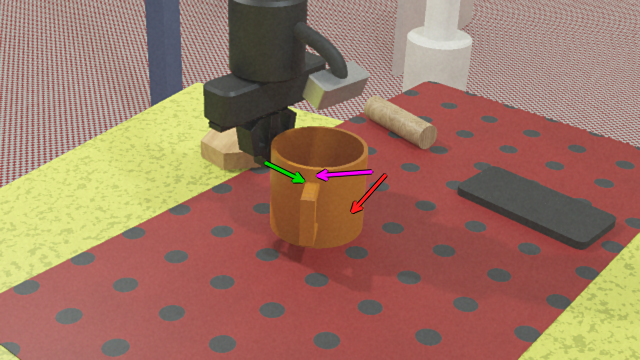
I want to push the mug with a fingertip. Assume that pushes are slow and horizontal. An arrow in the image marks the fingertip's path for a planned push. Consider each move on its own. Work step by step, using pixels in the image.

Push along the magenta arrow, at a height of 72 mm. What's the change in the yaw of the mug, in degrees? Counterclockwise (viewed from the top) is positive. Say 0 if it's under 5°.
Center of mass: (316, 195)
Path: (371, 171) to (318, 175)
Looking along the push, its line passes 36 mm left of the center of mass.
Pushing on the left turns it clockwise.
Answer: -32

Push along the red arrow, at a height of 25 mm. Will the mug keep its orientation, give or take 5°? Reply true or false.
Center of mass: (316, 195)
Path: (385, 175) to (352, 211)
Looking along the push, its line passes 35 mm left of the center of mass.
Pushing on the left turns it clockwise.
Answer: false
